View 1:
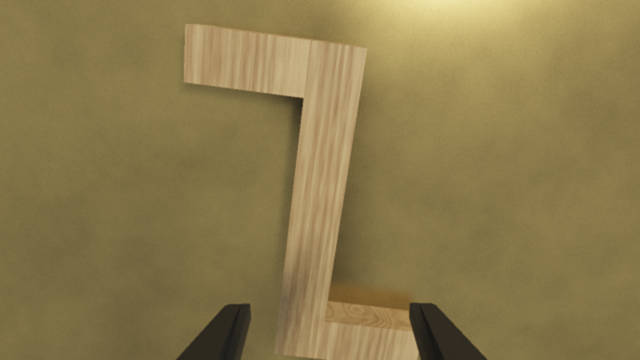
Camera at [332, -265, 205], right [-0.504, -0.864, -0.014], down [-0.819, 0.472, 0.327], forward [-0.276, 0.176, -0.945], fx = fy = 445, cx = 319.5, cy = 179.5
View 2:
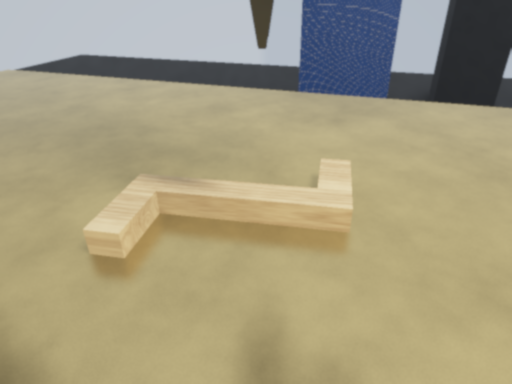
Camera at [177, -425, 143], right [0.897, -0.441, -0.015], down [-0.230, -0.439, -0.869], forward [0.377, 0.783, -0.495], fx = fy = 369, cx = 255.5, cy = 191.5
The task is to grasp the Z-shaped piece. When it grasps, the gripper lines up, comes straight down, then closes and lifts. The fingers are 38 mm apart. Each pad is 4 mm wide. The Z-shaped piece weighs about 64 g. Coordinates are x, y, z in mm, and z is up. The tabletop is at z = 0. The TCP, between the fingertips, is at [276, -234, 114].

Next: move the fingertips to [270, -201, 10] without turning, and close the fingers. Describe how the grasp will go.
A finger hits the Z-shaped piece on the way in.

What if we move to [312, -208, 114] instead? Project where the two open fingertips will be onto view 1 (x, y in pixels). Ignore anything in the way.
[70, 241] and [235, 240]
